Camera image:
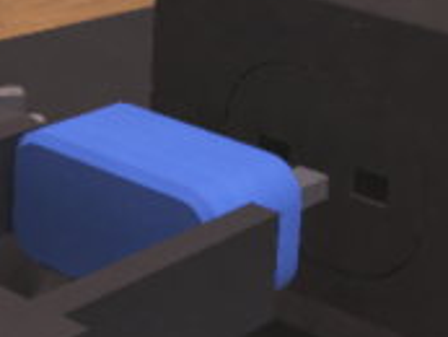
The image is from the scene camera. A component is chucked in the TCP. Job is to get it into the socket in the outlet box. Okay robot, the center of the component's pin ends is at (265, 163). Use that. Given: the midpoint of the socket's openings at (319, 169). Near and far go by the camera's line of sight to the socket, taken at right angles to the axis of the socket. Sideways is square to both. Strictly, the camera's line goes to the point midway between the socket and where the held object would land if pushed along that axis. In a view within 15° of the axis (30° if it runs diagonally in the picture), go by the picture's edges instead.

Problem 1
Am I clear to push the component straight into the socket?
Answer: No. Shift the component 4.8 mm toward the bottom of the picture and 2.4 mm toward the viewer. Then slide it straight in.

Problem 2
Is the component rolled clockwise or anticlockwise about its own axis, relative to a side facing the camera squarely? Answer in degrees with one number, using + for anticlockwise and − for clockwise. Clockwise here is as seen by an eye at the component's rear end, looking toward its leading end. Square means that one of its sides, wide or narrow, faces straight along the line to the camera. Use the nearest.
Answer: -34

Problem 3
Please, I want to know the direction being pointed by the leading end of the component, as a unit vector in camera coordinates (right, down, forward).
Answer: [0.61, -0.17, 0.78]

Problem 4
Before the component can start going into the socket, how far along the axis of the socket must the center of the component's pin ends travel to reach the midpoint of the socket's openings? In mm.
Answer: 10.2 mm

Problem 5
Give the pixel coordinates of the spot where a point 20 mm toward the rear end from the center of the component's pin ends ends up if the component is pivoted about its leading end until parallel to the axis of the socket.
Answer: (191, 194)

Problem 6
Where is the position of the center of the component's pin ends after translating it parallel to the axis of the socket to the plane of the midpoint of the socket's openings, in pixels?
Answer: (299, 149)

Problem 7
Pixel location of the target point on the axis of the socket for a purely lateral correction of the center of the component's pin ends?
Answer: (285, 184)
